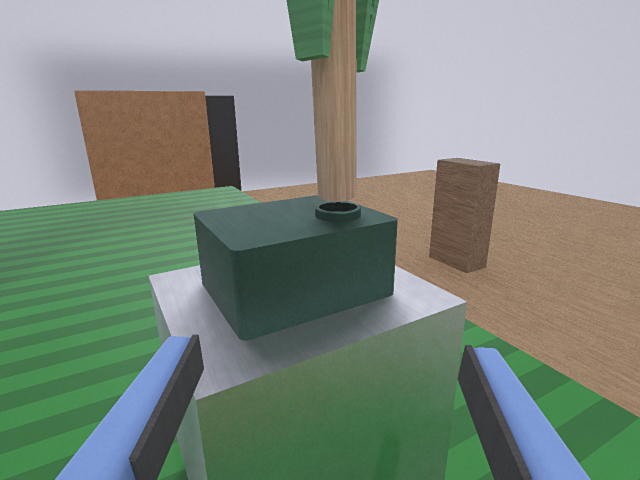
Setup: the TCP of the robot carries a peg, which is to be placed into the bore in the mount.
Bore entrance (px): (338, 206)
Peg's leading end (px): (337, 194)
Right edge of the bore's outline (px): (357, 206)
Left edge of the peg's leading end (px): (317, 194)
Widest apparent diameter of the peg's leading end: 39 px
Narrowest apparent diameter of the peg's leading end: 14 px
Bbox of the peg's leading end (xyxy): [318, 187, 356, 201]
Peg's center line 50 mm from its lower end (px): (333, 62)
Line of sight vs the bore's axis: 76°
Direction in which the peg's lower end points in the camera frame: [0.05, 0.89, 0.46]
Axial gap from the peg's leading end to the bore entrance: 5.6 mm
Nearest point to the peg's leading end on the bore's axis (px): (338, 193)
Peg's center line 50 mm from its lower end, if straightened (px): (337, 63)
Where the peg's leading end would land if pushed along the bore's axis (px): (337, 207)

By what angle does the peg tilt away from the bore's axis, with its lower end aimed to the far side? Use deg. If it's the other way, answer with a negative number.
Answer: 9

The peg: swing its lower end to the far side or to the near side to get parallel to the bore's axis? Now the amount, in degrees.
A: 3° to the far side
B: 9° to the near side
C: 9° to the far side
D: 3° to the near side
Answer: B
